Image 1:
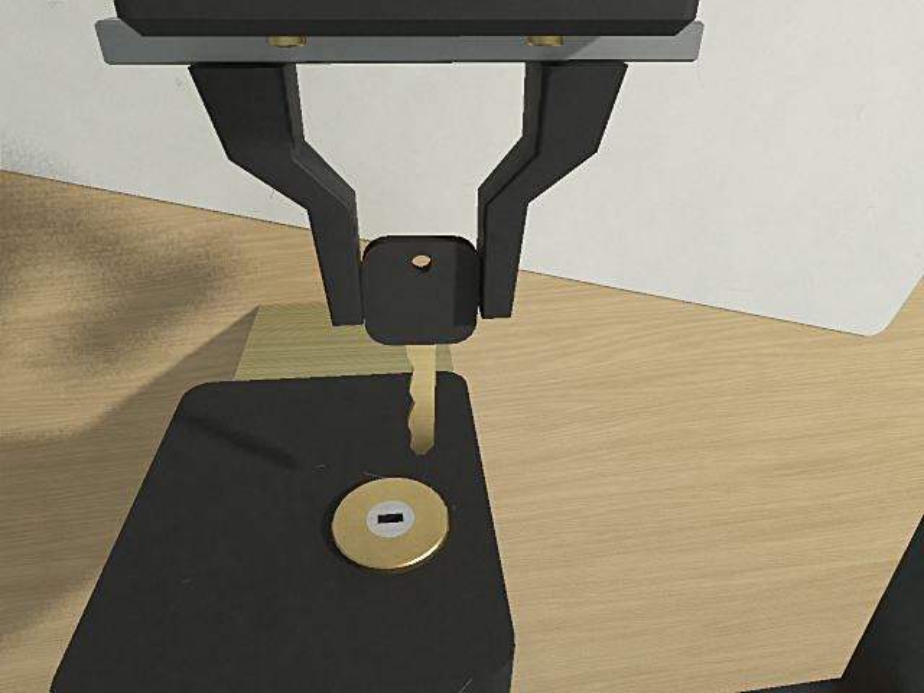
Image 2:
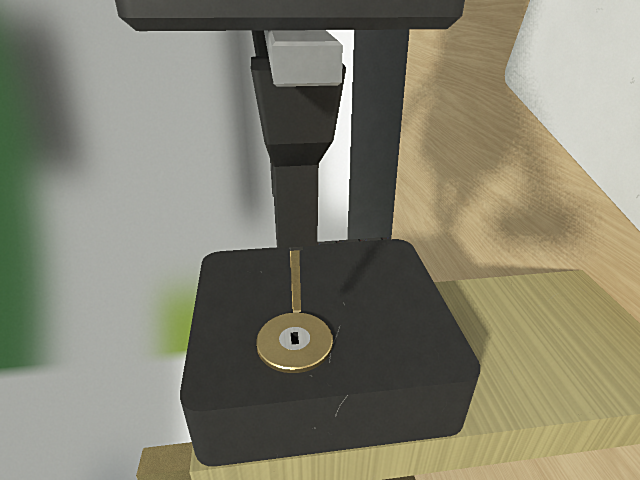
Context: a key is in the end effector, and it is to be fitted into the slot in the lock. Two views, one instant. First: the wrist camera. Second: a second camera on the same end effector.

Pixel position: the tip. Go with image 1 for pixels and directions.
x=420, y=451

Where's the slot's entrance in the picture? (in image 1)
x=390, y=518

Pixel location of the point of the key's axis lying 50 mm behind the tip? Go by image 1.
x=421, y=261

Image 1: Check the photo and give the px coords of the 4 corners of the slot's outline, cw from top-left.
x=377, y=515, x=403, y=513, x=403, y=522, x=377, y=523

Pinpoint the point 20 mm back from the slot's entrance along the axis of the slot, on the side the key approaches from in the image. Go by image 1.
x=386, y=460

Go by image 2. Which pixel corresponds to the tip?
x=296, y=310

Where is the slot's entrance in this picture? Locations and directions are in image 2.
x=294, y=338

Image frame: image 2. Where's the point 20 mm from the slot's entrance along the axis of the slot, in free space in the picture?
x=293, y=299

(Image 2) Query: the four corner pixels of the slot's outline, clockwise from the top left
x=290, y=332, x=297, y=331, x=299, y=344, x=291, y=344

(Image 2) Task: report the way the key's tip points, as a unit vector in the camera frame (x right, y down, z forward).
[-0.01, 0.83, 0.56]

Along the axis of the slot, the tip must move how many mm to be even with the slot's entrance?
21.9 mm

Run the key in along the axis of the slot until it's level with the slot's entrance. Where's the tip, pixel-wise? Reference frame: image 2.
x=298, y=353

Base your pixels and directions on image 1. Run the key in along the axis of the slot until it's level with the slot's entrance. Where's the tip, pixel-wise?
x=422, y=514

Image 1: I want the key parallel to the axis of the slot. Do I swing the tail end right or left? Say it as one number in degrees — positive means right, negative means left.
-1

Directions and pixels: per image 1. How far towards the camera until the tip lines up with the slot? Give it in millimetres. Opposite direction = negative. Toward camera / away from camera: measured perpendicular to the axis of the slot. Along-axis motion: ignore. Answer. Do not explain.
0.5

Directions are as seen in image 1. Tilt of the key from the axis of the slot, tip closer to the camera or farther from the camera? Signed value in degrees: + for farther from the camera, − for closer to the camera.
0

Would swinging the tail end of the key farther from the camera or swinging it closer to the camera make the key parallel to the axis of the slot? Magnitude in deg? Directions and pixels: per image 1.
0 deg

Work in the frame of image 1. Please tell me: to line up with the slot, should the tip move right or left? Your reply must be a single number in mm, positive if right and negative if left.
-8.2

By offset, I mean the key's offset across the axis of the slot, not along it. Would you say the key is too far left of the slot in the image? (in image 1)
No

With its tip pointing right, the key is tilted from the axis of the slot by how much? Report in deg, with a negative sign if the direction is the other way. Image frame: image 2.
0
